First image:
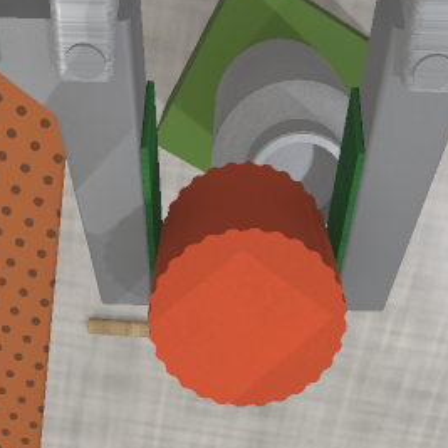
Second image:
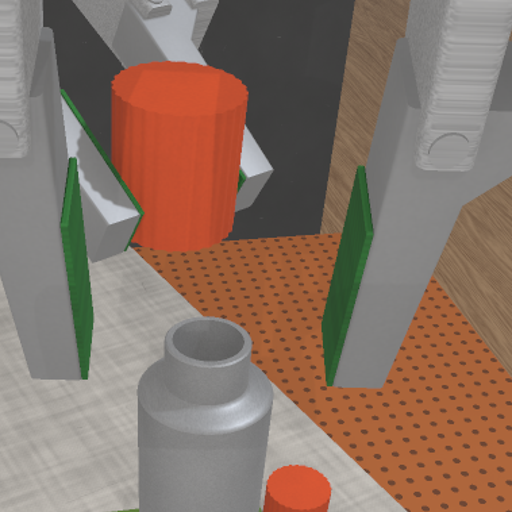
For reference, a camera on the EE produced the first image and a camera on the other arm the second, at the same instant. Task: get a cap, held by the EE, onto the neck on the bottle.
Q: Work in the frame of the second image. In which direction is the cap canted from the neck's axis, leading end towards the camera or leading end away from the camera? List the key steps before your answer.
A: If it were straight, the cap would be seen about 63° from end-on
It's seen about 61° from end-on
Its rear end leans 63 - 61 = 2° towards the camera, so its leading end points away from the camera
Final answer: Away
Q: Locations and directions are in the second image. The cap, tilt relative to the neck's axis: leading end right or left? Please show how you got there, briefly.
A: Leading end at (172, 219)
20 mm back along its center line: (177, 134)
If it were straight, that would be at (174, 132)
The difference has a component of 3.5 px right
At about 4.68 px/mm, that's 3.5 / 4.68 = 0.7 mm
Its rear end leans asin(0.7 / 20) = 2° that way, so its leading end points left
Final answer: Left
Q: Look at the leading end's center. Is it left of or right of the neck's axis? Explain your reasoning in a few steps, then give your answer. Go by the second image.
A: Leading end at (172, 219), neck at (208, 340)
Gap along the axis ≈ 38.2 mm
Pushed straight on, it lands at (169, 355)
Its miss has a component of 38.0 px left
Scale that way ≈ 3.78 px/mm
Offset = 38.0 / 3.78 = 10.1 mm
Final answer: Left
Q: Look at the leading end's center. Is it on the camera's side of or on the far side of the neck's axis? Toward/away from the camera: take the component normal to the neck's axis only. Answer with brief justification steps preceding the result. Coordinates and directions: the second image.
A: The second image: leading end at (172, 219), neck at (208, 340)
The first image: leading end at (243, 243), neck at (300, 189)
Let g be the gap along the axis, d the offset away from the second image's camera, and s the offset to the right in the second image
s ≈ -10.1 mm
In the second image it looks 27.0 mm out along the axis: 0.82 g + 0.57 d + 0.02 s = 27.0
In the first image it looks -11.6 mm across the axis (right is positive): 0.86 d + 0.52 s = -11.6
Solving: g = 38.3 mm, d = -7.4 mm
Final answer: Camera's side
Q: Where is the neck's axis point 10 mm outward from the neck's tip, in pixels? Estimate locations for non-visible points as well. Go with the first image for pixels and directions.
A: (304, 202)
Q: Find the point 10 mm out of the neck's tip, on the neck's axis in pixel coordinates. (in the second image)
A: (210, 307)
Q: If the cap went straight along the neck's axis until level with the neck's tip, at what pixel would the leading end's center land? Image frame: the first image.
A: (240, 183)
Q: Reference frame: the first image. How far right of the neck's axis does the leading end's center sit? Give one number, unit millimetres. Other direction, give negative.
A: -12.1
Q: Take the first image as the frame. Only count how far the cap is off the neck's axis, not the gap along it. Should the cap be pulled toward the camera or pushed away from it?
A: pushed
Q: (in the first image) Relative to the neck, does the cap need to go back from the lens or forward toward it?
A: Back from the lens, 3.4 mm.
